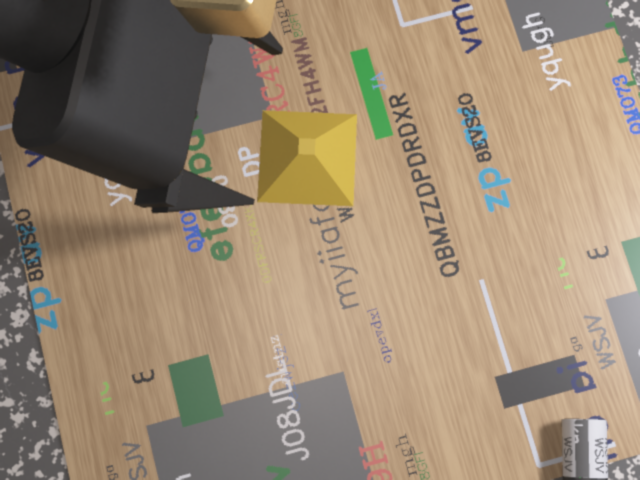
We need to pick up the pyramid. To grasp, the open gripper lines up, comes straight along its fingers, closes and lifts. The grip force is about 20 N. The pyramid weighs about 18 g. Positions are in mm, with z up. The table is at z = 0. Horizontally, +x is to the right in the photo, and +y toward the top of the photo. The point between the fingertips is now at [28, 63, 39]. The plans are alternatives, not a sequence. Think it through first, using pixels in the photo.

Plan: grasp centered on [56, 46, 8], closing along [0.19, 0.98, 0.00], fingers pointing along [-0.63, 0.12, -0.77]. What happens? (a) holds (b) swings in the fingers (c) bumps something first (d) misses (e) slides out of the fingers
Open fingertips: [309, 246] and [336, 109]
Their height above the table: 8 mm
Way in: clear.
The fingers overlap it by 6 mm from their tips.
They meet a corner or a slope.
That's too steep for friction to hold.
Answer: e

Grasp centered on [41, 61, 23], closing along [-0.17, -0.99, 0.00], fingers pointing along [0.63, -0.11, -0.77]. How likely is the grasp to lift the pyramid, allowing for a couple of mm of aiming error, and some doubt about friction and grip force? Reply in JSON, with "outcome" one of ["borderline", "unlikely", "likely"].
Open fingertips: [279, 211] and [305, 71]
Their height above the table: 23 mm
Way in: clear.
Between the pads: nothing. They close 4 mm short of it.
Answer: {"outcome": "unlikely"}
